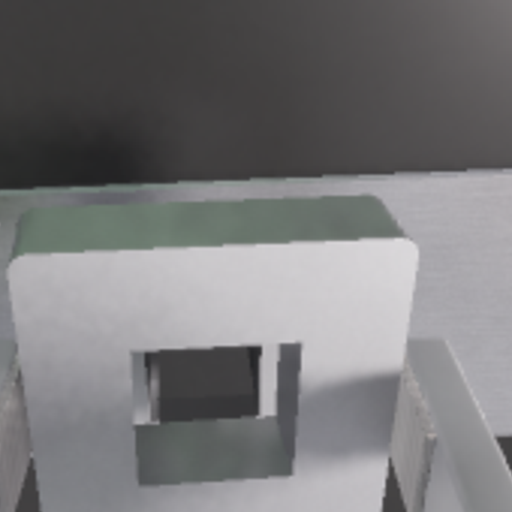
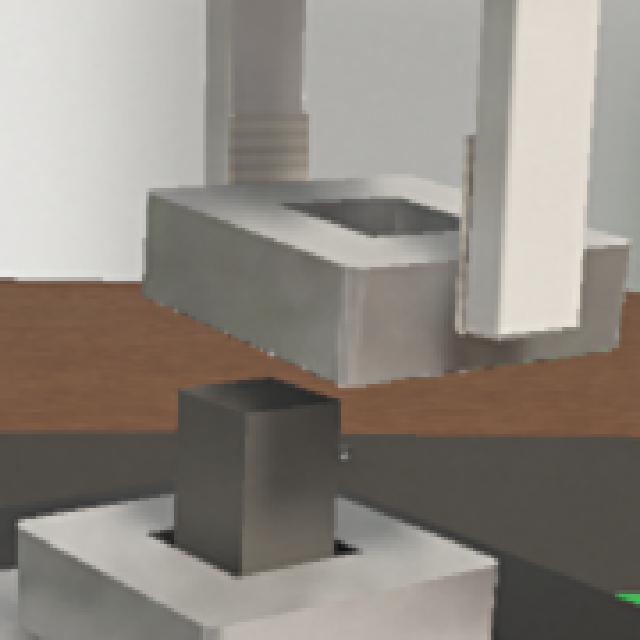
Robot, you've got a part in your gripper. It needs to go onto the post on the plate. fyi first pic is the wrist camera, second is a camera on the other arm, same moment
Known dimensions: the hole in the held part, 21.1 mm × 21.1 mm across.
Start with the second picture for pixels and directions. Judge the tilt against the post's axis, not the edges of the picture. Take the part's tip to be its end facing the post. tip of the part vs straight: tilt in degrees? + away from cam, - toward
+4°

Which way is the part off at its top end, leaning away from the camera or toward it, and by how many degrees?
Toward the camera, 4°

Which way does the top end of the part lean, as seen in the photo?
Right

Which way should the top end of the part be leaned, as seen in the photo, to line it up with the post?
Left

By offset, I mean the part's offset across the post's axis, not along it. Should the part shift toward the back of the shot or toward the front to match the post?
Toward the front

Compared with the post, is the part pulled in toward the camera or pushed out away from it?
Pushed out

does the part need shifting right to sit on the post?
no

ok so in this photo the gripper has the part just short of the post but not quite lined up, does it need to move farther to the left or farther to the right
farther to the left
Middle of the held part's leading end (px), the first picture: [205, 359]
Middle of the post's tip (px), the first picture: [207, 436]
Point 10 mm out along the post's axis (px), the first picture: [209, 474]
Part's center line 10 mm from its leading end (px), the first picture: [212, 398]
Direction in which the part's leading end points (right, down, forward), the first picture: [-0.11, -0.55, 0.83]
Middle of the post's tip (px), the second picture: [259, 394]
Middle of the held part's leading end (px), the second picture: [375, 321]
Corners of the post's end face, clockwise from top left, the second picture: [177, 388], [270, 376], [342, 400], [247, 414]
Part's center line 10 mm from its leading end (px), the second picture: [382, 249]
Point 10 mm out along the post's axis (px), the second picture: [262, 319]
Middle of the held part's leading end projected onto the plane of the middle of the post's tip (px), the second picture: [371, 379]
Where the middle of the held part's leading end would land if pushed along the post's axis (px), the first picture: [203, 332]

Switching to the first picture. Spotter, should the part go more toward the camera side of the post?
No

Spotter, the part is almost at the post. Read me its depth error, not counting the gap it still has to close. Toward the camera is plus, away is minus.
+19.3 mm

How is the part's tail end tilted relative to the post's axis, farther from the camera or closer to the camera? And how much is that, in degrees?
1° farther

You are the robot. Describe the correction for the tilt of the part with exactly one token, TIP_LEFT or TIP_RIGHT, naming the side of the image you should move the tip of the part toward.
TIP_RIGHT

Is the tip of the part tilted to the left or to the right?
The tip is tilted to the left.
